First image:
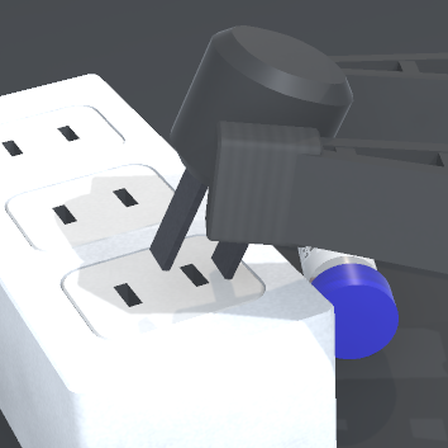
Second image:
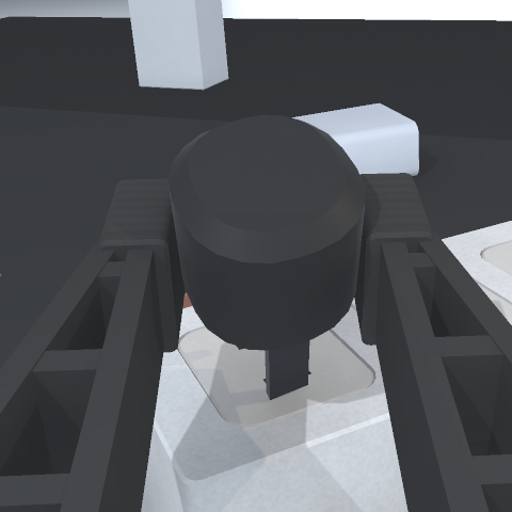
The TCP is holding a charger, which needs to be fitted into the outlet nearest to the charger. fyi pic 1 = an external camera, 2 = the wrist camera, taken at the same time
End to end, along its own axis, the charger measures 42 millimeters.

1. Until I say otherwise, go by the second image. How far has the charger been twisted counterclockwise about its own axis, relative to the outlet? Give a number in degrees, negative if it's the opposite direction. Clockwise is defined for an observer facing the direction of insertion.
-1
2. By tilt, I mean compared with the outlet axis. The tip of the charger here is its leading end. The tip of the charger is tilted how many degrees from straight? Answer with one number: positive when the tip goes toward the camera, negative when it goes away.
-26°
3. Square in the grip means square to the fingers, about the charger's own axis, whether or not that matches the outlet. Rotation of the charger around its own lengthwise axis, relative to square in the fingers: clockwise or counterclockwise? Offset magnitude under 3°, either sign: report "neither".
counterclockwise
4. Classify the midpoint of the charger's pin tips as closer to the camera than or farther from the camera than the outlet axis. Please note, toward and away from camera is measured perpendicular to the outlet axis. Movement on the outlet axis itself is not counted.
closer
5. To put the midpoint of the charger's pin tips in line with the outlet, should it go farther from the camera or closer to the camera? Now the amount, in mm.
farther, 5.2 mm
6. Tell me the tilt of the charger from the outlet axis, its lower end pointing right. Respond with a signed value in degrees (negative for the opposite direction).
-2
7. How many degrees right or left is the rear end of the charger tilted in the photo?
2° right.
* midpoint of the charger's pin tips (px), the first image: (189, 266)
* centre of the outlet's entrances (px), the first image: (161, 284)
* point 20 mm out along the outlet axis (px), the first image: (152, 184)
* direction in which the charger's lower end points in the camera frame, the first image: [-0.36, 0.82, 0.46]
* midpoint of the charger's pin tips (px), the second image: (270, 357)
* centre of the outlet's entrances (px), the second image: (271, 357)
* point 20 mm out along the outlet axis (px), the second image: (262, 247)
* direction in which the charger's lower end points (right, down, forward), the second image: [-0.02, 0.69, 0.72]
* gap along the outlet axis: 3.4 mm
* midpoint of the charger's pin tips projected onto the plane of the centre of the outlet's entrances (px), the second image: (272, 375)
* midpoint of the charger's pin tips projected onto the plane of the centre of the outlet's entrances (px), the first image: (191, 282)
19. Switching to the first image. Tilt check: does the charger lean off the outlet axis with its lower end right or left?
left
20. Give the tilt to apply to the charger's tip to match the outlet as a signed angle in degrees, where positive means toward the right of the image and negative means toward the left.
+26°
